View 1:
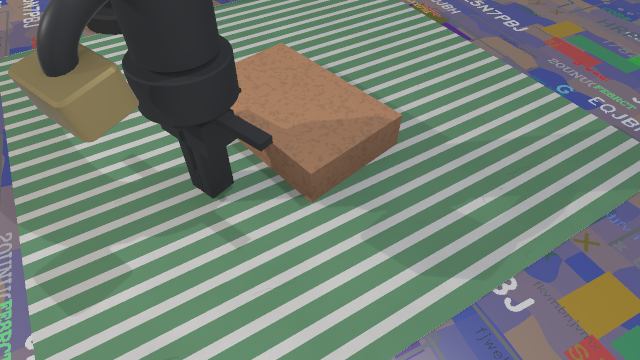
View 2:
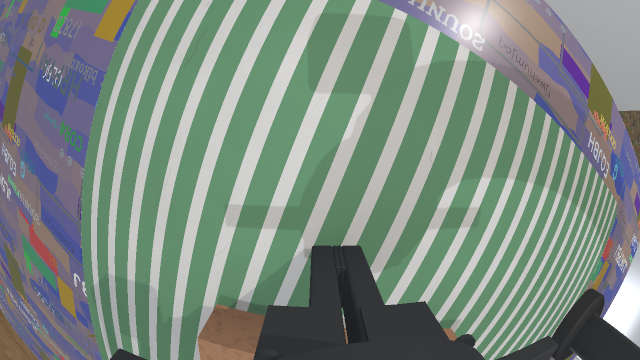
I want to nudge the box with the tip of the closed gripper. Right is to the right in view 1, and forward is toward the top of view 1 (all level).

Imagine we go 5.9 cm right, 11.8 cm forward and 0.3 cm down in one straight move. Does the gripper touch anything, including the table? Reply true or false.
true
